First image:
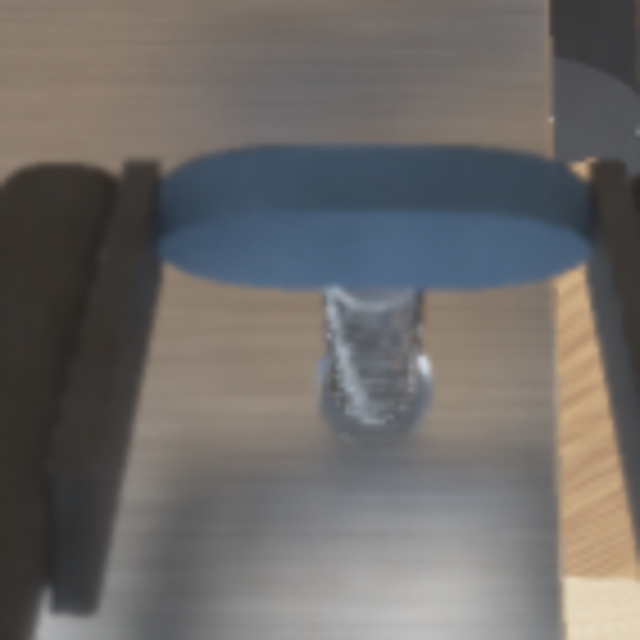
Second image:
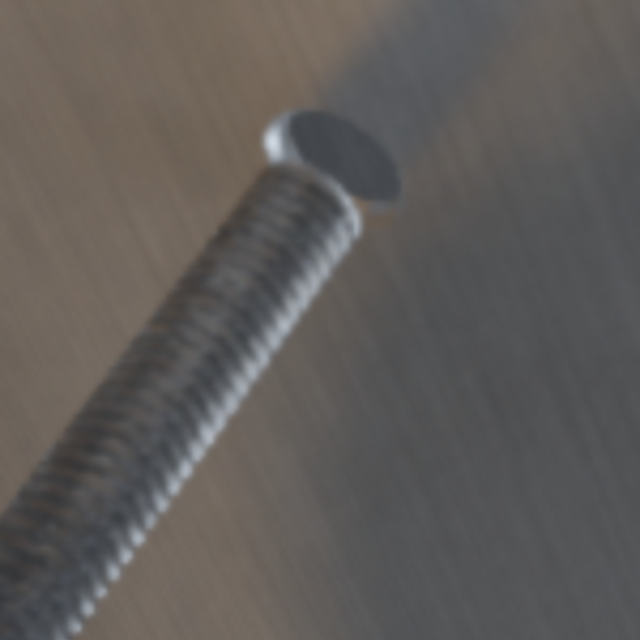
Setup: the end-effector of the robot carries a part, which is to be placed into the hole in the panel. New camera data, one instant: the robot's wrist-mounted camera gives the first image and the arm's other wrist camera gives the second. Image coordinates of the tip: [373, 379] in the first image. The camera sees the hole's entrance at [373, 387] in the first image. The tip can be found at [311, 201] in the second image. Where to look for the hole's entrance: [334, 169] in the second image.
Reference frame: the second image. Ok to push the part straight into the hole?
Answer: Yes. It's lined up and straight, so guide it straight in.
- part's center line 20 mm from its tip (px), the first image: [374, 307]
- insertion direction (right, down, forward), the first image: [0.00, 0.40, 0.91]
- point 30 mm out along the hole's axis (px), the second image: [17, 600]
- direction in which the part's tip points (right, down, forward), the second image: [0.58, -0.57, 0.59]
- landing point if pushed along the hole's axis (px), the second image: [334, 169]
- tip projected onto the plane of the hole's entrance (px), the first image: [373, 387]
